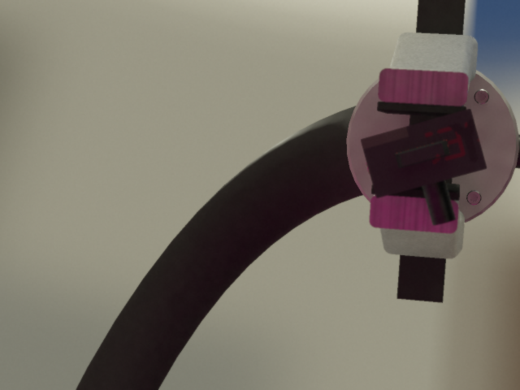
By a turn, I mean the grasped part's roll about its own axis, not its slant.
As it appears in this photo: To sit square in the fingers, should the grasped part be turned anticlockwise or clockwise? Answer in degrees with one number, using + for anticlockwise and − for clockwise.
-19
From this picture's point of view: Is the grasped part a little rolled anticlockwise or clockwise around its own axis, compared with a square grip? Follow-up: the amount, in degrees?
19° anticlockwise
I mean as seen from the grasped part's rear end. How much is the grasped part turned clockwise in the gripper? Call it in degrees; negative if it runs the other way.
19
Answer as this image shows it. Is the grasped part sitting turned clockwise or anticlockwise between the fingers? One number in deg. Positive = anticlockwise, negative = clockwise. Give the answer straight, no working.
19
